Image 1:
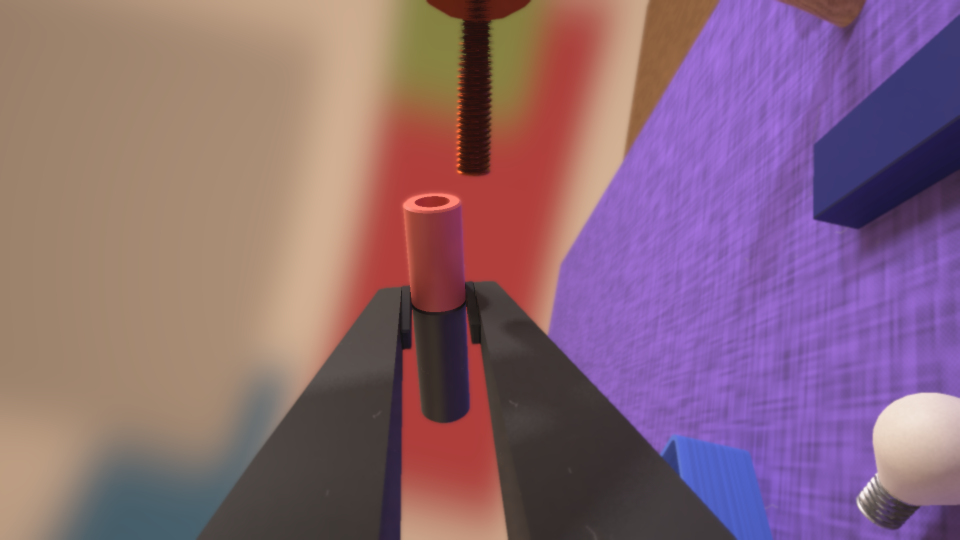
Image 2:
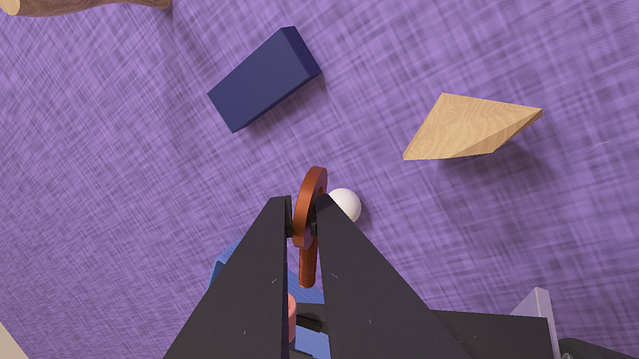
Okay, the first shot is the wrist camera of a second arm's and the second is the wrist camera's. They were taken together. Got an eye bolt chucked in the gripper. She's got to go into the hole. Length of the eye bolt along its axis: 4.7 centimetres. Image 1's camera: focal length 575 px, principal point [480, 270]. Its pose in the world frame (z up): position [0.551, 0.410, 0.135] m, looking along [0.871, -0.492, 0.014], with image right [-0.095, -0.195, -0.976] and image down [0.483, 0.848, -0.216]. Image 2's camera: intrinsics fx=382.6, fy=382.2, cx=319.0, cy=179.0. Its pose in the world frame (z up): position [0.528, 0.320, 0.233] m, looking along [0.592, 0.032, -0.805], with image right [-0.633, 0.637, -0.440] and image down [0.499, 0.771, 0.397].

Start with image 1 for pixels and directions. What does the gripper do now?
Tilt the eye bolt's tail end 3 deg left, pivoting on its leading end. Move the eye bolt 7.5 mm left and 6.5 mm away from the camera. Then guide it straight in.
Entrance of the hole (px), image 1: [432, 201]
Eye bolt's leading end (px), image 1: [473, 172]
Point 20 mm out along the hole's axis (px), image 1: [424, 88]
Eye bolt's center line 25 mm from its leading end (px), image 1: [476, 10]
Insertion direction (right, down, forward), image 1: [0.03, 0.91, 0.42]
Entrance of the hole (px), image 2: [281, 304]
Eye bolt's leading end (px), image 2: [306, 281]
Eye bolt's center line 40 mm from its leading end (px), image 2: [311, 195]
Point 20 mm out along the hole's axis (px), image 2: [280, 271]
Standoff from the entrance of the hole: 6.9 mm
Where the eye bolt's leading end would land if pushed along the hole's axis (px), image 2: [306, 292]
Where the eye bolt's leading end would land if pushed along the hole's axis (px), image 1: [474, 211]
